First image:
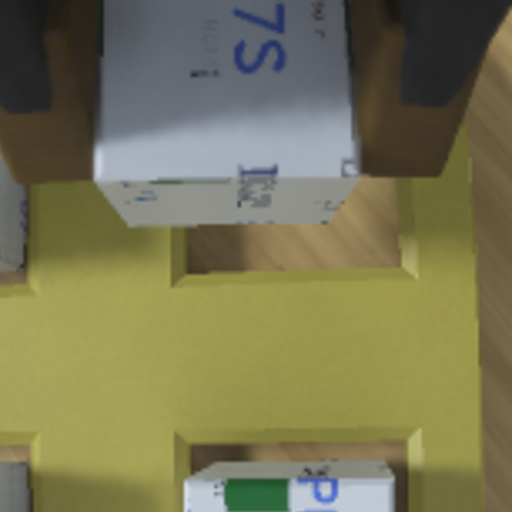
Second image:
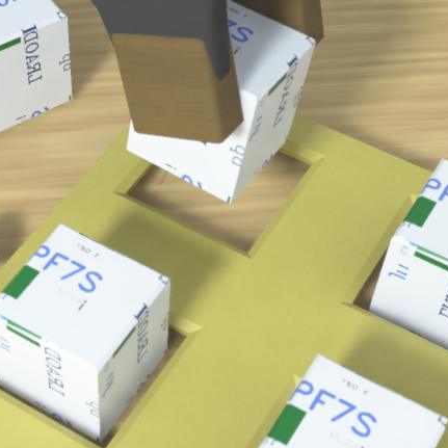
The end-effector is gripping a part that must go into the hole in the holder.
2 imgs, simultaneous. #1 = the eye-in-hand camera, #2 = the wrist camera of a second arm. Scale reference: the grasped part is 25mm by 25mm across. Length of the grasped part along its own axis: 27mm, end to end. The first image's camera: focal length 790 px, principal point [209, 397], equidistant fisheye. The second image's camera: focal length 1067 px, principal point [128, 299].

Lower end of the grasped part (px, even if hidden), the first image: [226, 131]
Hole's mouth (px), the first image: [288, 162]
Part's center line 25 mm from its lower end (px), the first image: [225, 60]
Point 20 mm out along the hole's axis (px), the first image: [277, 115]
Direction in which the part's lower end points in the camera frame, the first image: [0.03, -0.05, 1.00]
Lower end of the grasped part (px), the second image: [207, 147]
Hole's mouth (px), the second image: [220, 173]
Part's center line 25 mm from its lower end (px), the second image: [229, 50]
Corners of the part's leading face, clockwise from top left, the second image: [131, 152], [188, 97], [280, 143], [228, 202]
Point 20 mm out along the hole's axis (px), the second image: [227, 109]
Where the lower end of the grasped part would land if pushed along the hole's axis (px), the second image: [203, 192]
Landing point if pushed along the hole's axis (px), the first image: [240, 162]
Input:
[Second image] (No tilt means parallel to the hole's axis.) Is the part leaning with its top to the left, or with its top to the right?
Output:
Top to the right
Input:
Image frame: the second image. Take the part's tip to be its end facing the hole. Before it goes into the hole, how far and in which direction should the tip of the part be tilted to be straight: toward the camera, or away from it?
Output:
6° away from the camera
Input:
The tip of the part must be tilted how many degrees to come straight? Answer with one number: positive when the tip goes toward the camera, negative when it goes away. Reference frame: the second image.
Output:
-6°
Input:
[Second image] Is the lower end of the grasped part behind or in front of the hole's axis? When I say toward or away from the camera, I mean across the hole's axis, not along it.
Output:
In front
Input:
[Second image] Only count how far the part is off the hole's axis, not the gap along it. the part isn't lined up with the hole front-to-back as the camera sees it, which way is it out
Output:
forward, toward the camera
